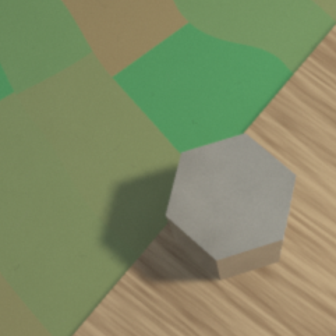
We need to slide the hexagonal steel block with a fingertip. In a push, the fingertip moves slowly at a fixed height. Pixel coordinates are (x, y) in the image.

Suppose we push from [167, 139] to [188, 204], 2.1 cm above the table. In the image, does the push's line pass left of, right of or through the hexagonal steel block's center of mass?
Left of it

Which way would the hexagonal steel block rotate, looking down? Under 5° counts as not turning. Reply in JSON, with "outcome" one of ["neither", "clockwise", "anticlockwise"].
{"outcome": "anticlockwise"}
